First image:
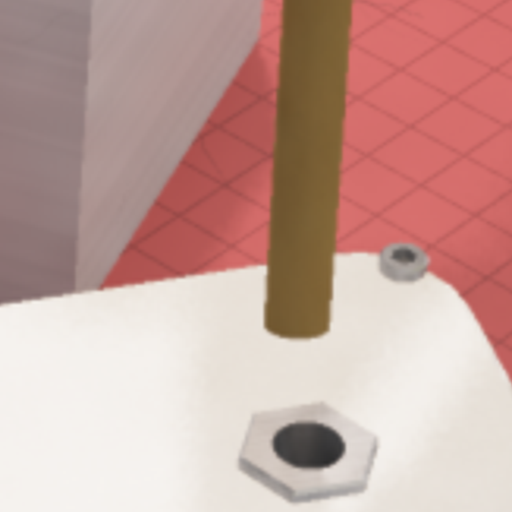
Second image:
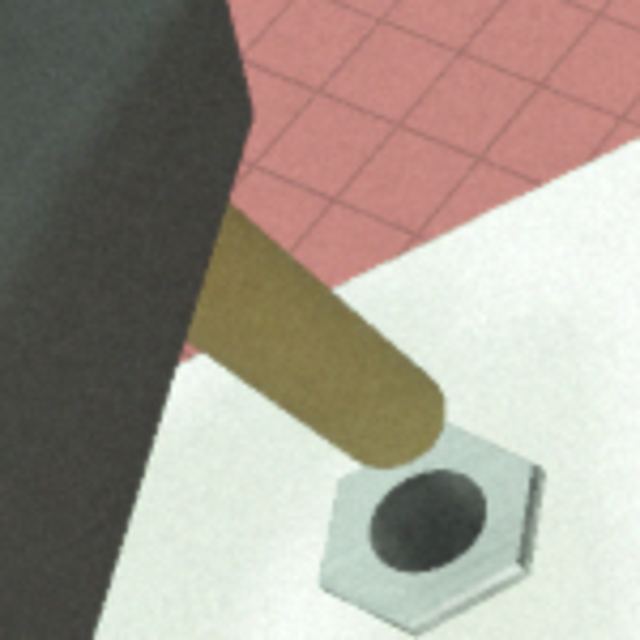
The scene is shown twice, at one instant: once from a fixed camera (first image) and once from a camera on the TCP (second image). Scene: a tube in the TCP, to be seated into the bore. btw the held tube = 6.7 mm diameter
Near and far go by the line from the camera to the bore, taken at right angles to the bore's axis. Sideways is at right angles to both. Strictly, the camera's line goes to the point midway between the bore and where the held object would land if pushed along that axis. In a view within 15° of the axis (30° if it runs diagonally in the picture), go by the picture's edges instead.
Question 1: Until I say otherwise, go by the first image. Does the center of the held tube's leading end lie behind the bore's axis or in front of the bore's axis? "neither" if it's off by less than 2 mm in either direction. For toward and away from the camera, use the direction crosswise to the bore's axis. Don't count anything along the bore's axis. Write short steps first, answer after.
The first image: leading end at (296, 326), bore at (308, 445)
The second image: leading end at (390, 416), bore at (428, 520)
Let g be the gap along the axis, d the offset away from the first image's camera, and s the offset to the right in the first image
s ≈ -2.7 mm
In the first image it looks 11.6 mm out along the axis: 0.77 g + 0.64 d = 11.6
In the second image it looks 6.6 mm out along the axis: 0.56 g - 0.7 d + 0.43 s = 6.6
Solving: g = 14.6 mm, d = 0.6 mm
=> neither
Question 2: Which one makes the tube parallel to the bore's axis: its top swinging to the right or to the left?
right
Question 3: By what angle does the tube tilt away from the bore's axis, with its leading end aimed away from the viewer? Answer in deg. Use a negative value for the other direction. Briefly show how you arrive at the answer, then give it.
If it were straight, the tube would be seen about 52° from end-on
It's seen about 67° from end-on
Its top leans 67 - 52 = 15° away from the viewer, so its leading end points toward the viewer
=> -15
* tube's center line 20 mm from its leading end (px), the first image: (308, 134)
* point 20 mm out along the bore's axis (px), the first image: (328, 290)
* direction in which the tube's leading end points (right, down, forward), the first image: [0.01, 0.85, 0.53]
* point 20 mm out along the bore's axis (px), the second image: (312, 372)
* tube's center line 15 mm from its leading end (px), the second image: (310, 353)
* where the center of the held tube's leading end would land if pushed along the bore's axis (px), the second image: (469, 521)
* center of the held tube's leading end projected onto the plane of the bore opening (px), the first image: (283, 438)
